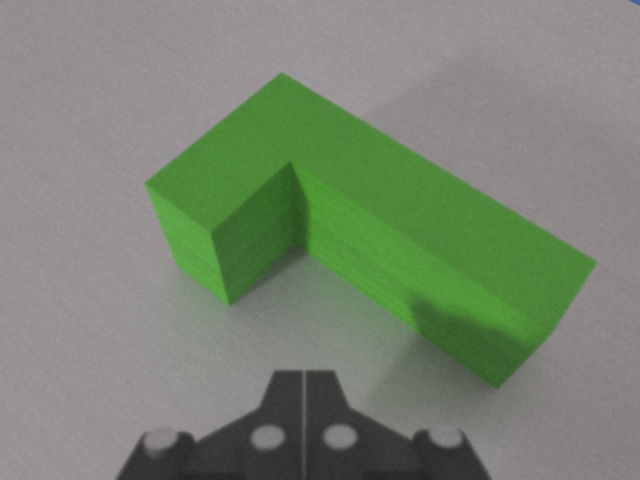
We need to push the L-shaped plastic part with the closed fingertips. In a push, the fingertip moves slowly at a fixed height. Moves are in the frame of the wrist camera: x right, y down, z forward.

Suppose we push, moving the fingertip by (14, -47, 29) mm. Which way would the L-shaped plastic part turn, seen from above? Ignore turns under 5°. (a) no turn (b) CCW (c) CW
b
